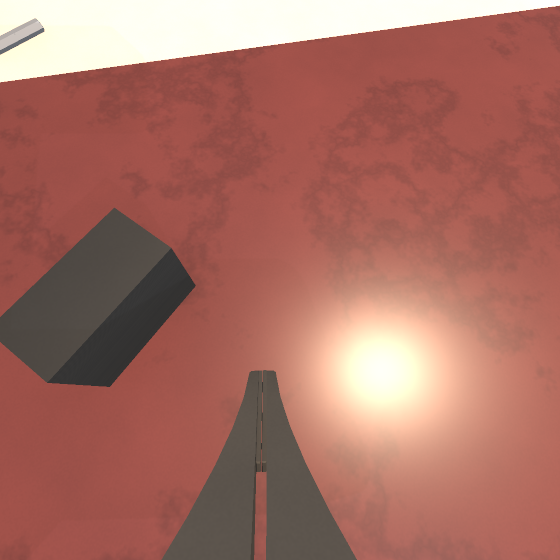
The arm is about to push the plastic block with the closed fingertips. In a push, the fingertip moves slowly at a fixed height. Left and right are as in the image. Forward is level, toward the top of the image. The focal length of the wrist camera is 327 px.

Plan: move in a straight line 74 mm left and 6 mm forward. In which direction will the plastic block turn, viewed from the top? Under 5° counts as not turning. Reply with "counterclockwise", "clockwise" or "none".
clockwise
